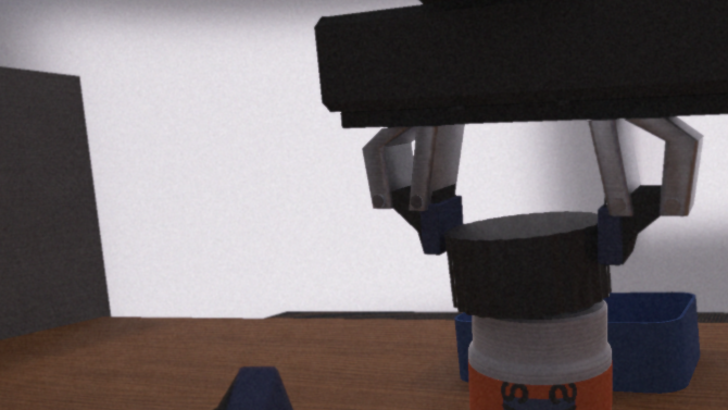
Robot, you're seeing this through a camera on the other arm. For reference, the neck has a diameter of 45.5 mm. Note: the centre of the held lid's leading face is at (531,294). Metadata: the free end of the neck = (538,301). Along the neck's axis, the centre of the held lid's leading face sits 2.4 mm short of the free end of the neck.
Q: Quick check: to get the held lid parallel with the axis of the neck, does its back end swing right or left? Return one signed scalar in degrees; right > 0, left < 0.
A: +5

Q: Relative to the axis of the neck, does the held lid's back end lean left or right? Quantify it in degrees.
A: 5° left

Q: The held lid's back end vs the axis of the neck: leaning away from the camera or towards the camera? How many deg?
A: 1° towards

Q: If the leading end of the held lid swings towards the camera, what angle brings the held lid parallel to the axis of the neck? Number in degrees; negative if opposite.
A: +1

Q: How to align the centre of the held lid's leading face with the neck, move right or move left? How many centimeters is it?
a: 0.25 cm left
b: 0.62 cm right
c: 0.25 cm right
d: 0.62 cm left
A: c
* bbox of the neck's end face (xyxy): [474, 286, 604, 319]
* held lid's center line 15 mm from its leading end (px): (526,251)
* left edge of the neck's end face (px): (474,301)
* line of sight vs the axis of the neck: 75°
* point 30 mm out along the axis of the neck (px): (537,213)
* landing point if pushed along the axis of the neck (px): (531,301)
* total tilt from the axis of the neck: 5°
